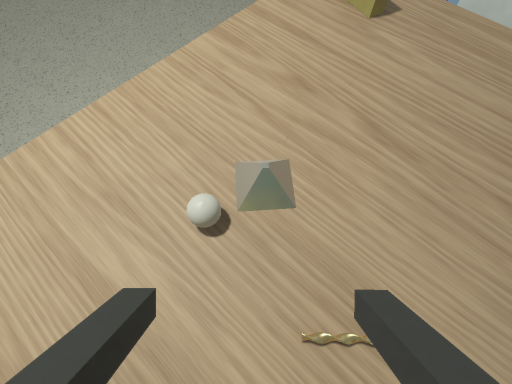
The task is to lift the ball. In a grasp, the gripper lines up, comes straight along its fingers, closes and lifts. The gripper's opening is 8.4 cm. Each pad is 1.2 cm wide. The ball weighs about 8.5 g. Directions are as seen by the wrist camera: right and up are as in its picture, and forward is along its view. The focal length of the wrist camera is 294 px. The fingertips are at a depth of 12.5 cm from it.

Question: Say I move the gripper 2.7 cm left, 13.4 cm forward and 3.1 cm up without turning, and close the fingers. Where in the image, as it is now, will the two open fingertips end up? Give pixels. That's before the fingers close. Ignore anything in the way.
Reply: [177, 209] and [273, 210]

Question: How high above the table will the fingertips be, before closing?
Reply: 1.5 cm

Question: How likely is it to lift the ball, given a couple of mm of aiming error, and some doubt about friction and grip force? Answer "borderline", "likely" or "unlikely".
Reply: likely

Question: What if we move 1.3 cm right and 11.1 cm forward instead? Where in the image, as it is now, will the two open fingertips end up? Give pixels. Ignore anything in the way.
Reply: [219, 250] and [324, 250]

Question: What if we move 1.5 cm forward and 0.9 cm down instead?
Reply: [167, 307] and [343, 308]
